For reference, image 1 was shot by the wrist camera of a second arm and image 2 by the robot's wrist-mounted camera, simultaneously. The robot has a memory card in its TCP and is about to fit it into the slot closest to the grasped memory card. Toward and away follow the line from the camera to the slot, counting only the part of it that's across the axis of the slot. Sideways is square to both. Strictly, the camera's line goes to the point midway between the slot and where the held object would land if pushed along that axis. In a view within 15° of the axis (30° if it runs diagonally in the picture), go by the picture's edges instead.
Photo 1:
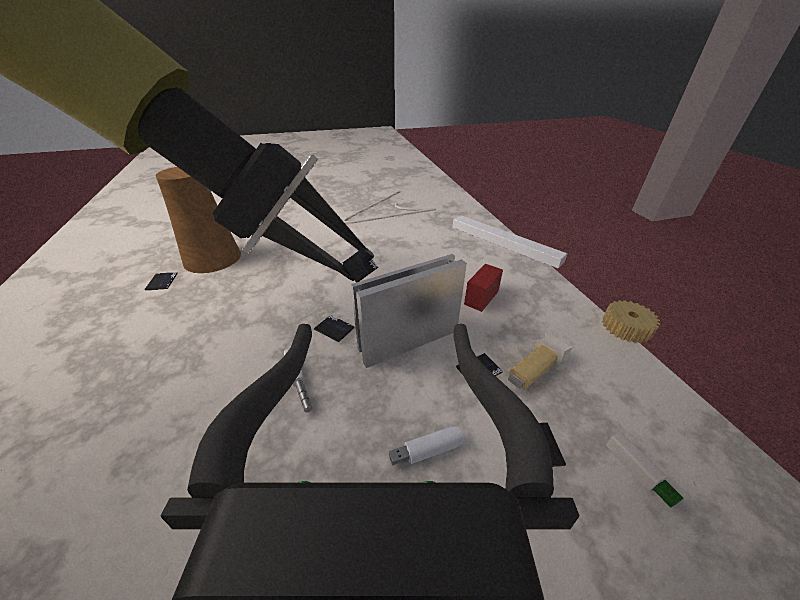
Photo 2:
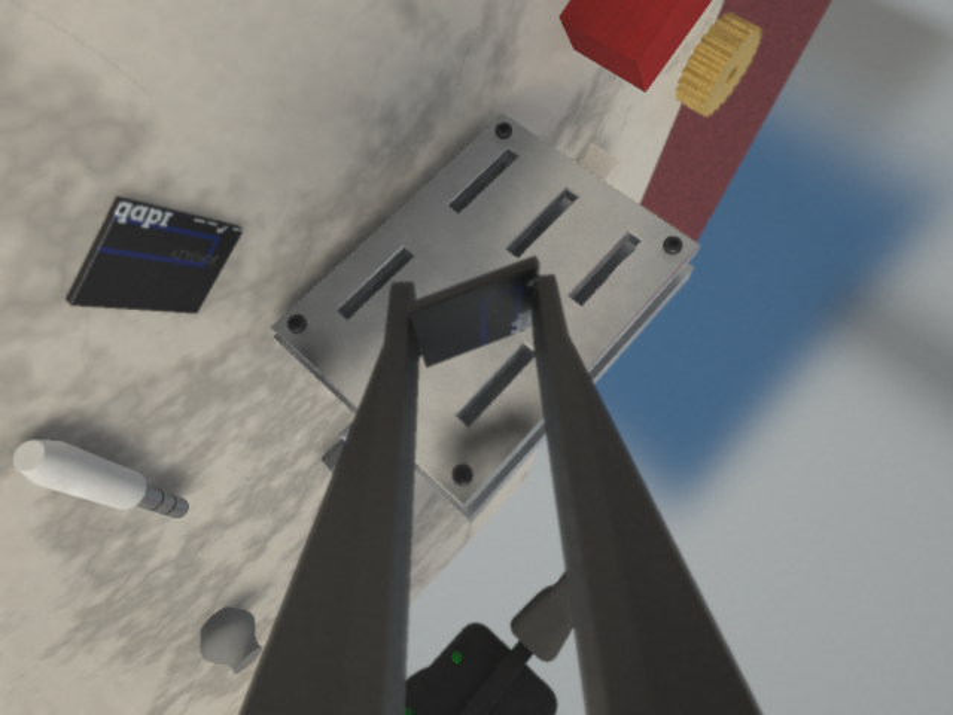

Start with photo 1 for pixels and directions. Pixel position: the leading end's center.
[367, 274]

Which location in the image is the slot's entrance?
[384, 288]

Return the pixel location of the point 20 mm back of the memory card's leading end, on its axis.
[358, 262]

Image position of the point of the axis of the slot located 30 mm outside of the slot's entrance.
[369, 271]

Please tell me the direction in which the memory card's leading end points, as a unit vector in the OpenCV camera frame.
[0.49, 0.61, -0.62]

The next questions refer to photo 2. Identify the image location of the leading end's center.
[476, 344]

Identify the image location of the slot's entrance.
[497, 383]

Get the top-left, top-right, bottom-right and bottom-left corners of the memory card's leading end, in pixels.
[422, 359], [525, 320], [529, 328], [426, 368]

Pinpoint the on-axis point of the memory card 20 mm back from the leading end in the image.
[474, 310]

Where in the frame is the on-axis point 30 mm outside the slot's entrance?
[491, 337]

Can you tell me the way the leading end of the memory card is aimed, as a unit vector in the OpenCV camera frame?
[0.02, 0.30, 0.95]

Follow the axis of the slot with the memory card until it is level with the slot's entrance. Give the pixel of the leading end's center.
[484, 386]

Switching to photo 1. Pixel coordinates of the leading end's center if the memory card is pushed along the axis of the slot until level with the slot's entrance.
[381, 291]

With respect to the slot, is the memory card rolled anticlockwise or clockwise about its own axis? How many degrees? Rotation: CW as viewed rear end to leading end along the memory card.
26 deg clockwise

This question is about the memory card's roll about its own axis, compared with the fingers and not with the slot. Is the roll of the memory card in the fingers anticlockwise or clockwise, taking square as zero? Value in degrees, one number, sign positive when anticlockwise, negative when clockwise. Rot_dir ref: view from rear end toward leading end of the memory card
19

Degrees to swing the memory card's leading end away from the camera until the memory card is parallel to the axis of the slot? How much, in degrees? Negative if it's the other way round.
-5

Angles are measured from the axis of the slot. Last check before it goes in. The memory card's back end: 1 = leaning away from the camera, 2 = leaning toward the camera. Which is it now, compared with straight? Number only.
2
